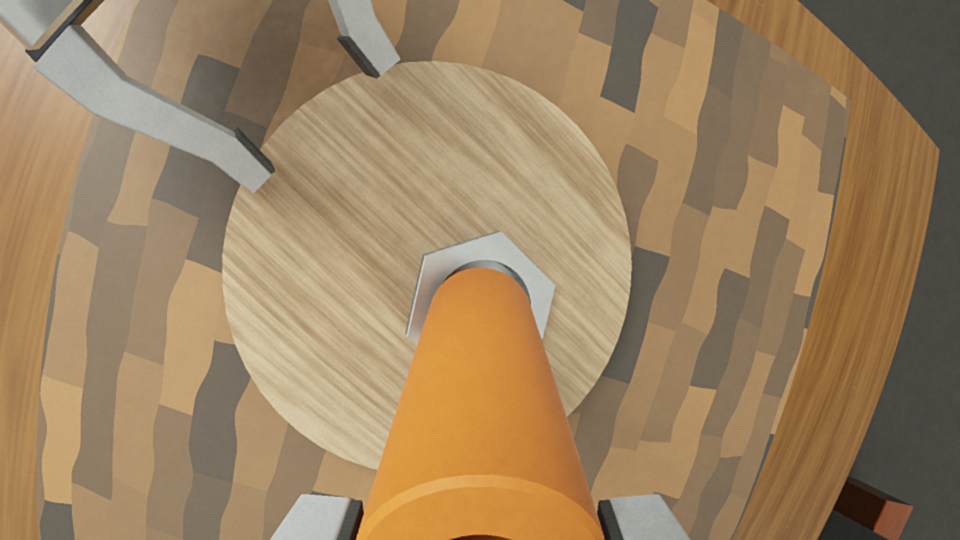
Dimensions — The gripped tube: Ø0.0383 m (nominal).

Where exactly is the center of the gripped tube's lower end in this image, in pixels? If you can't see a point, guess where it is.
(480, 318)

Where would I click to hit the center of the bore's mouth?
(483, 310)

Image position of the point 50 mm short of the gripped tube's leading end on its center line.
(480, 370)

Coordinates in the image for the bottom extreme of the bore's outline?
(483, 359)

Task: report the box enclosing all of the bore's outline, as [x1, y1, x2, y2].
[434, 259, 530, 359]

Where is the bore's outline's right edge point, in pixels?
(531, 308)

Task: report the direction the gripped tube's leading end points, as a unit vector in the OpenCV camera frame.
[0.00, -0.22, 0.98]

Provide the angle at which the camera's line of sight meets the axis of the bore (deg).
17.3°

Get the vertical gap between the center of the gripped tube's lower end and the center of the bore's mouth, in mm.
8 mm

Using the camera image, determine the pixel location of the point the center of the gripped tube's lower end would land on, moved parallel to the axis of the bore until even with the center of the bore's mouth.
(475, 314)

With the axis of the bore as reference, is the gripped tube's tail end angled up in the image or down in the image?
Down

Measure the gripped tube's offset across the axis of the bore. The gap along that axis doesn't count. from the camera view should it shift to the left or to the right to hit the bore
to the right

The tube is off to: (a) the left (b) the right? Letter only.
a

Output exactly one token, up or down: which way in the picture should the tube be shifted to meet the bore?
up

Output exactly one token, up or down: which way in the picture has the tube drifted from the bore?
down

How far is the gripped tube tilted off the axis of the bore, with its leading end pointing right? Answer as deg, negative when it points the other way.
+14.4

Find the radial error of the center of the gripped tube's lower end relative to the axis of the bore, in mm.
4 mm
